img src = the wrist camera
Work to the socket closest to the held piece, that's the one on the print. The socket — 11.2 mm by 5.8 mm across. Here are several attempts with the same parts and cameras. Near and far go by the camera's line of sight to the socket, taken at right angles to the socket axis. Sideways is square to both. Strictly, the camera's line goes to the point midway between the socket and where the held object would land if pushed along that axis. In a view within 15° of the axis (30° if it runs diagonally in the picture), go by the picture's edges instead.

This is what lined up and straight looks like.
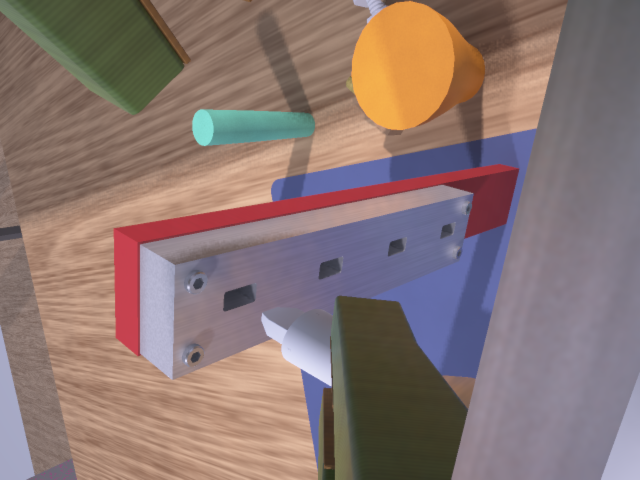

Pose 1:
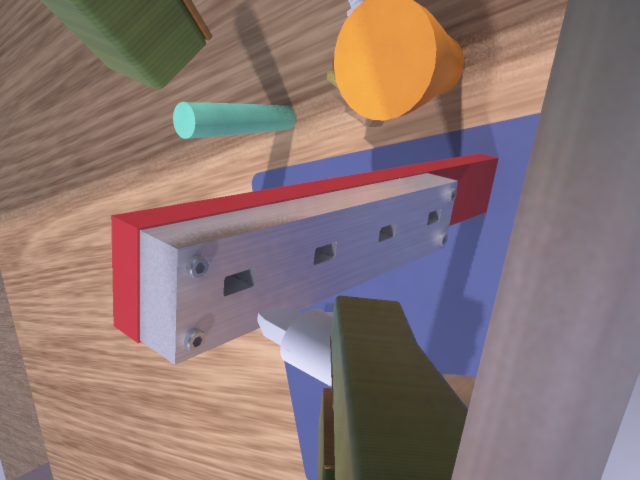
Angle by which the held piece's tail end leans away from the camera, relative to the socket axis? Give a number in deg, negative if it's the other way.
0

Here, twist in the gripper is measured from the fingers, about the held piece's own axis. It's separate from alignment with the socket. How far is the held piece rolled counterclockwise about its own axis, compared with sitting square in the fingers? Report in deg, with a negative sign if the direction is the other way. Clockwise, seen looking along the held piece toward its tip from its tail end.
0
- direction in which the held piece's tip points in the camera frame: [-0.76, -0.31, 0.57]
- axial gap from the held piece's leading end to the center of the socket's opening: 14 mm

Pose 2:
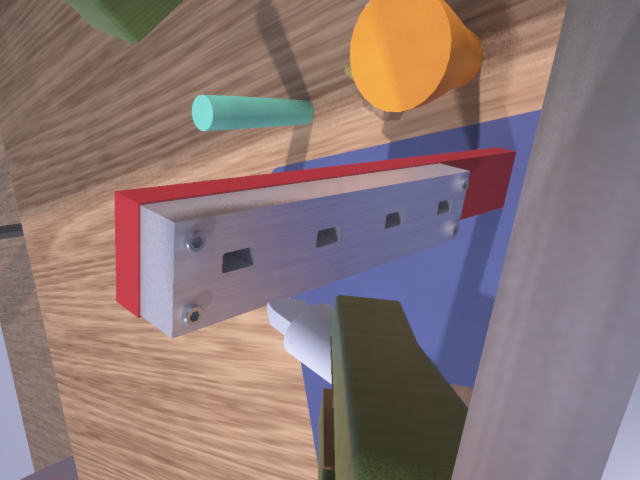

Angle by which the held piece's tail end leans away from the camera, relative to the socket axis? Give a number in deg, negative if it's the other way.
0

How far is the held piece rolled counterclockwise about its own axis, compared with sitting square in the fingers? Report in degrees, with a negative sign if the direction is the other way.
0
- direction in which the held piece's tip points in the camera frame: [-0.68, -0.38, 0.62]
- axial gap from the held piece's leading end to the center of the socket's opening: 17 mm
